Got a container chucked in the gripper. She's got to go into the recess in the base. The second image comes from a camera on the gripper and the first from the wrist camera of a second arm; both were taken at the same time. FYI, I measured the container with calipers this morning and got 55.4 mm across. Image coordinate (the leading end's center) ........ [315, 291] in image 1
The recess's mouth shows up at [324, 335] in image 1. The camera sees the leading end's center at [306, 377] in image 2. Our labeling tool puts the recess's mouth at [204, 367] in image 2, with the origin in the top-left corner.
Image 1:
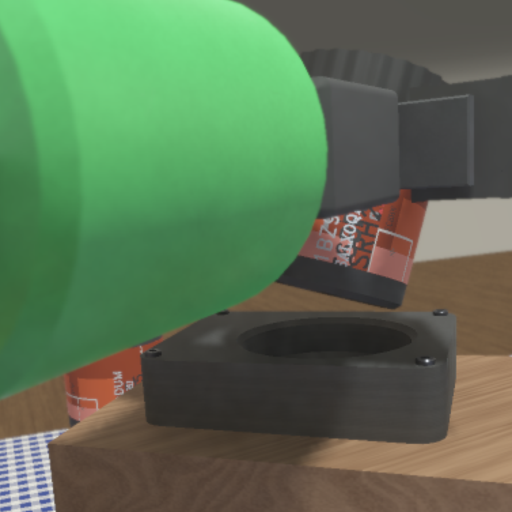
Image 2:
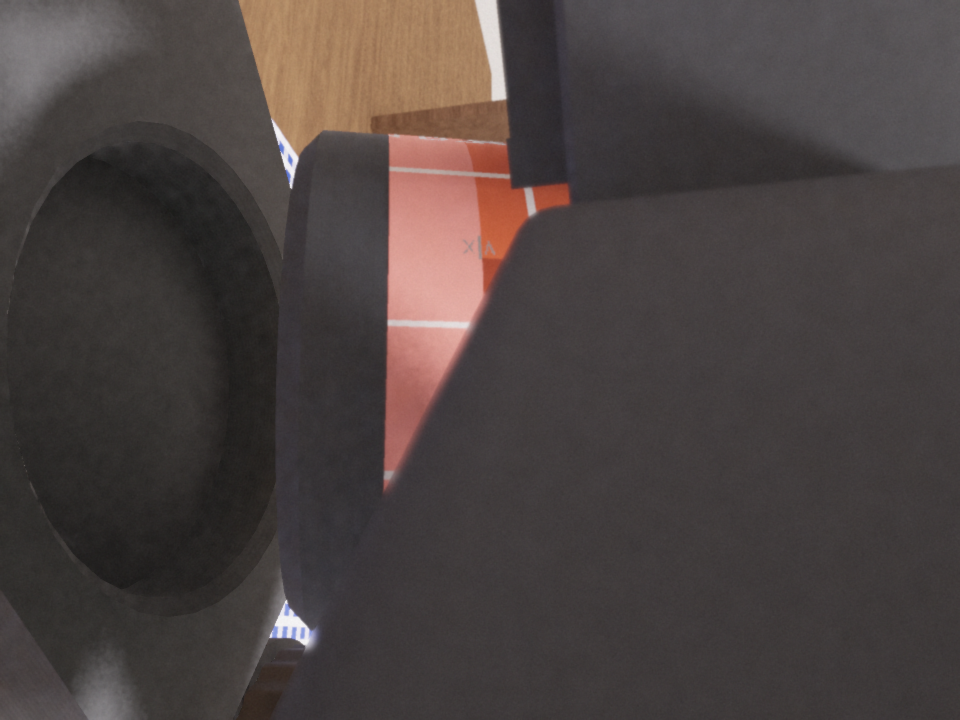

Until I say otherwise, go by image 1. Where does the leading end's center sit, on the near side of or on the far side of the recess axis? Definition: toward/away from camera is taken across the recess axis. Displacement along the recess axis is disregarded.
Near side
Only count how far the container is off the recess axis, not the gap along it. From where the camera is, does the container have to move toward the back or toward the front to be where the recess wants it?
back
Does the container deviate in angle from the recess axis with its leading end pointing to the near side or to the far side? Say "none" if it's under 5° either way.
Near side
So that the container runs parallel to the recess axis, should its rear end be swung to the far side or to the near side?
Near side
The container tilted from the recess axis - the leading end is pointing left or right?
Left
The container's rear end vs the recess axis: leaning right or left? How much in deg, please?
Right, 16.4°
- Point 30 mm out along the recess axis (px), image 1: [321, 247]
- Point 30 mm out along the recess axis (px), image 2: [429, 351]
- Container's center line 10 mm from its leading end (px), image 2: [392, 379]
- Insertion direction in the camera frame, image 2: [-0.98, 0.07, 0.17]
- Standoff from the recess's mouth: 16.4 mm
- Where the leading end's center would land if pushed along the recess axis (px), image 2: [178, 386]
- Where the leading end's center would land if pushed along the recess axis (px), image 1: [317, 339]
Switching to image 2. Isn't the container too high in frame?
No
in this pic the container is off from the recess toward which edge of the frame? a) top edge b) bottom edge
b
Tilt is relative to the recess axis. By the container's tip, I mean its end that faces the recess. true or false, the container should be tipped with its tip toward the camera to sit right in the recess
false
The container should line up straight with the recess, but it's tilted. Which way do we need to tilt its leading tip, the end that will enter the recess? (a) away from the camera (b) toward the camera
a
